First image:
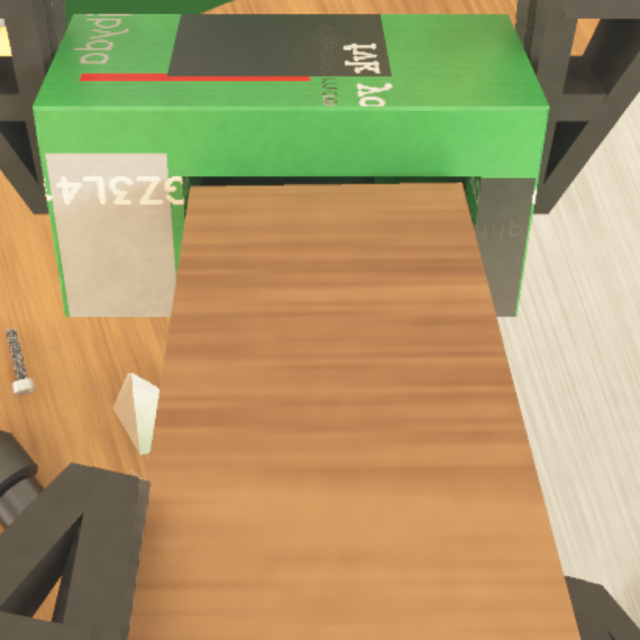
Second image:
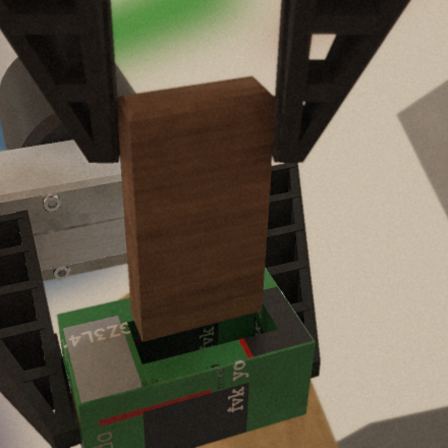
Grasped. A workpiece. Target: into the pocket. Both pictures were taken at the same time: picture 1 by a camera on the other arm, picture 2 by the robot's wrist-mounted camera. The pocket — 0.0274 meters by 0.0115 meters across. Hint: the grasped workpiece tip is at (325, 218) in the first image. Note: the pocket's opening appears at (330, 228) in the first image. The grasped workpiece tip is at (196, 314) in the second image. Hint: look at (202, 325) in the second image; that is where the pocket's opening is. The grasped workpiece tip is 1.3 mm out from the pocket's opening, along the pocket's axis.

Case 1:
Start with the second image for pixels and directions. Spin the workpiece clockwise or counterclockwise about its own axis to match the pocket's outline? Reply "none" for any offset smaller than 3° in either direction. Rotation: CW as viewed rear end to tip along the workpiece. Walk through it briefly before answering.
Across its tip, its midline runs from (141, 328) to (248, 301)
Matched to the pocket, that would run from (141, 328) to (249, 301)
So it's rolled about 1° counterclockwise
=> none

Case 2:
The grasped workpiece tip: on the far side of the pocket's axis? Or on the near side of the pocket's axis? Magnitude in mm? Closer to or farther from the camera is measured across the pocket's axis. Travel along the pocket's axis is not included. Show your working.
The second image: tip at (196, 314), pocket at (202, 325)
The first image: tip at (325, 218), pocket at (330, 228)
Let g be the gap along the axis, d the offset away from the second image's camera, and s the offset to the right in the second image
s ≈ -1.2 mm
In the second image it looks 2.1 mm out along the axis: 0.71 g + 0.7 d = 2.1
In the first image it looks -1.0 mm out along the axis: 0.56 g - 0.76 d + 0.32 s = -1.0
Solving: g = 1.3 mm, d = 1.7 mm
=> far side, 1.7 mm

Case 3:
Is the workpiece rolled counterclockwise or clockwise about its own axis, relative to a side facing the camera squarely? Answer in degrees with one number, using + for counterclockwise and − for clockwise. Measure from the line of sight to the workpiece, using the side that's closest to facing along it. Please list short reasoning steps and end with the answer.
Across its tip, its midline runs from (141, 328) to (248, 301)
Square to the camera, that would run from (139, 314) to (253, 314)
So it's rolled about 20° counterclockwise
=> 20

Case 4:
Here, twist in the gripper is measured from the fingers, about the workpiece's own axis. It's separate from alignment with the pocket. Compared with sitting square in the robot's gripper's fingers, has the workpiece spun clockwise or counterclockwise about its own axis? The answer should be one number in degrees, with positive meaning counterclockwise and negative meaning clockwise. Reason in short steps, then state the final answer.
Across its tip, its midline runs from (141, 328) to (248, 301)
Square in the fingers, that would run from (139, 314) to (253, 314)
So it's rolled about 20° counterclockwise
=> 20

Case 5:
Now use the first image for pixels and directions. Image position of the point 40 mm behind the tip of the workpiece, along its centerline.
(343, 584)

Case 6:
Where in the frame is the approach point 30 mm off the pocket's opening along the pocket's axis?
(343, 467)

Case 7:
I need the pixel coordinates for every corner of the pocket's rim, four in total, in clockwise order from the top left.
(181, 176), (481, 176), (469, 277), (188, 277)

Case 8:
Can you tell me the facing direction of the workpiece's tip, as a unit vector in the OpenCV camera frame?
[0.00, -0.55, 0.83]

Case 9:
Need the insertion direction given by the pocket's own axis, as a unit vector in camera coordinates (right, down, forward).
[0.00, -0.55, 0.83]

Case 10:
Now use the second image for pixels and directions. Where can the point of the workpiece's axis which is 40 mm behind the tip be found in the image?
(196, 136)

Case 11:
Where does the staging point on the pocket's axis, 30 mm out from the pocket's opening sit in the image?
(203, 198)

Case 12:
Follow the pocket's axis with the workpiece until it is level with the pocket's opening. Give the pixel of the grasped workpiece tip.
(196, 319)

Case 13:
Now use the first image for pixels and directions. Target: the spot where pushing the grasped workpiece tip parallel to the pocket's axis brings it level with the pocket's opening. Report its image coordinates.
(325, 210)

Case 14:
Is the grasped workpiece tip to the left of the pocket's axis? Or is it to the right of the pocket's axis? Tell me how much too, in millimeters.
left, 0.4 mm

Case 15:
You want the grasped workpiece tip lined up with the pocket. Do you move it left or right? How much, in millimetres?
right, 0.4 mm
